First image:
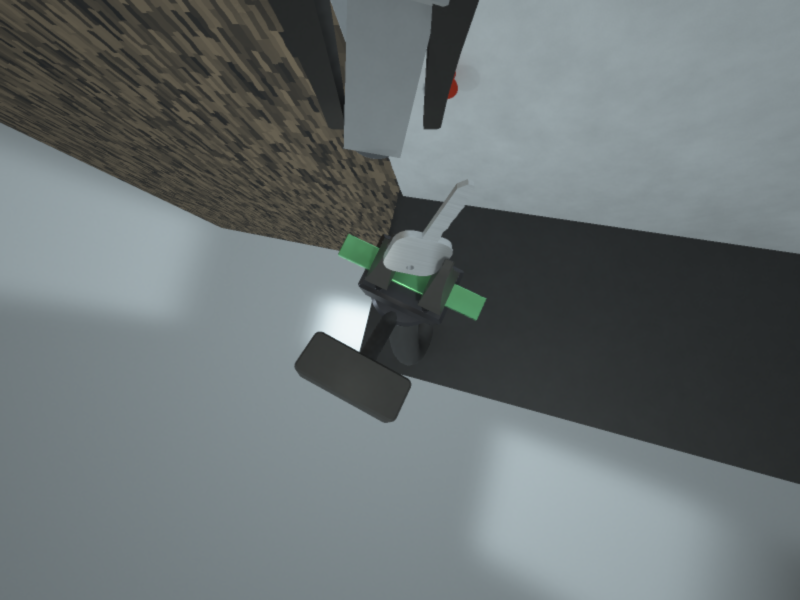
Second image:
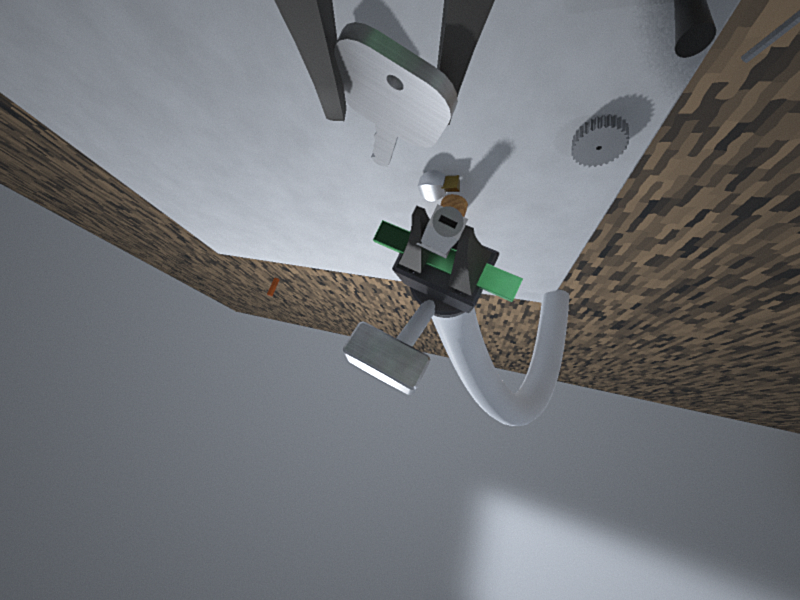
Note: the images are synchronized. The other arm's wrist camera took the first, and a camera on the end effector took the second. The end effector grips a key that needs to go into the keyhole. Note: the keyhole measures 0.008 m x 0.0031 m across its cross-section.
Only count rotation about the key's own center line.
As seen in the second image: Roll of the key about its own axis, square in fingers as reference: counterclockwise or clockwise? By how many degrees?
Clockwise, 23 deg
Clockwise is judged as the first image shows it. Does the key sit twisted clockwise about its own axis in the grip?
No
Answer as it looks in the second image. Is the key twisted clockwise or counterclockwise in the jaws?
Clockwise
